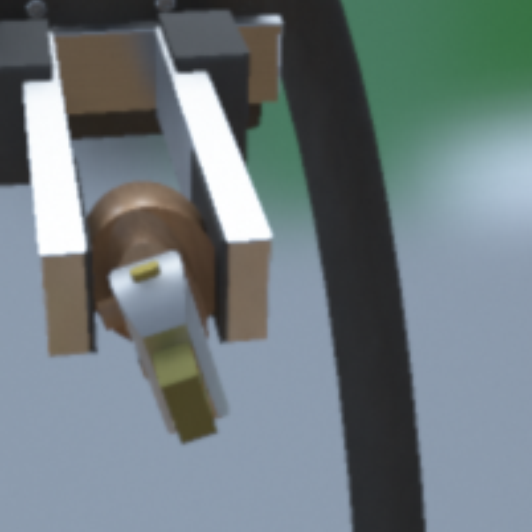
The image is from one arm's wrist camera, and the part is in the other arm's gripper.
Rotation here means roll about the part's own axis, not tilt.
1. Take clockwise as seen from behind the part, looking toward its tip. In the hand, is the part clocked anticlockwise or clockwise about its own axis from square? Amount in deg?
15.9° clockwise

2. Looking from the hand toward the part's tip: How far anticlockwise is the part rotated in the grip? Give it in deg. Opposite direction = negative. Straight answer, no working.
-15.9

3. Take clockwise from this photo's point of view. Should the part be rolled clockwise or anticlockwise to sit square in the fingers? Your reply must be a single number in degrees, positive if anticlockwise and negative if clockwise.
-15.9

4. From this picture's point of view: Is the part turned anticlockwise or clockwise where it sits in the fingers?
anticlockwise
